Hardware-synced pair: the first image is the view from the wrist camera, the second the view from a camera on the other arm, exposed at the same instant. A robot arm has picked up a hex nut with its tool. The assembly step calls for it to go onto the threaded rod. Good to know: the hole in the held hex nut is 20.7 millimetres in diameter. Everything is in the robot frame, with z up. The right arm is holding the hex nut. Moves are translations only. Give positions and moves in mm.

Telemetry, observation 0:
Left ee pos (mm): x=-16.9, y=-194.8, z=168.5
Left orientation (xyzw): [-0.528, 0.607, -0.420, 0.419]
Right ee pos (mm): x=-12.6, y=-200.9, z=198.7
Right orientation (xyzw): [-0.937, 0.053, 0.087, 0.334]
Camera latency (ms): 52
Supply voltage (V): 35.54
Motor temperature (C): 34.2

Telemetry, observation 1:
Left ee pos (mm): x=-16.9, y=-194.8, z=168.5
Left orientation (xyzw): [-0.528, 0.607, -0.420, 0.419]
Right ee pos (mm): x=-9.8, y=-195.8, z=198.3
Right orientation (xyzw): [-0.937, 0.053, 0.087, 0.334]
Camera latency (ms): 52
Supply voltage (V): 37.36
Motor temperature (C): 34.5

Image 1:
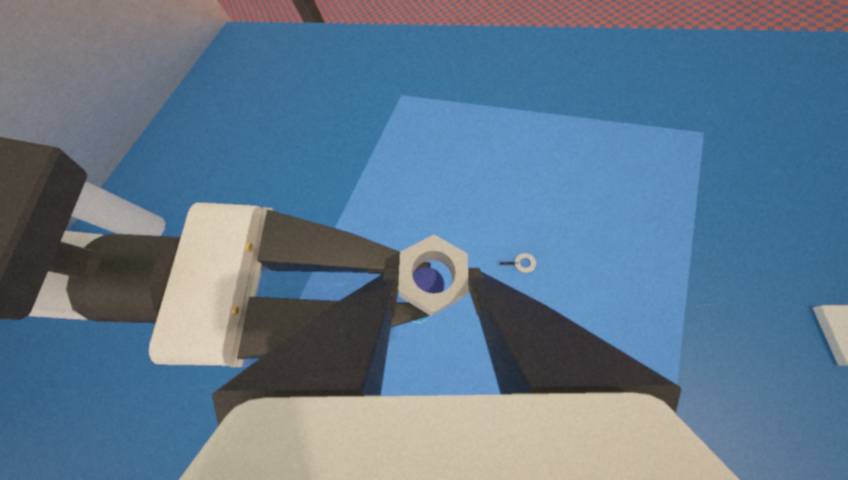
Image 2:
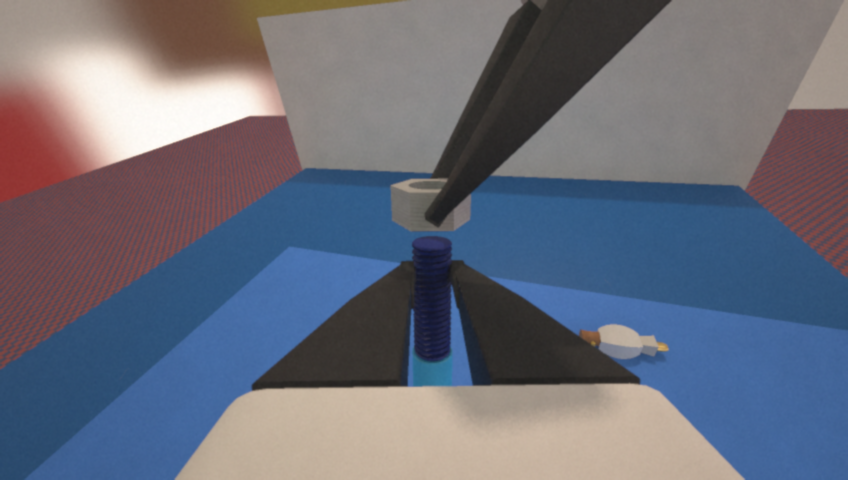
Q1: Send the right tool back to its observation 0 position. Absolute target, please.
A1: x=-12.6, y=-200.9, z=198.7

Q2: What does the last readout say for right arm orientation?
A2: [-0.937, 0.053, 0.087, 0.334]
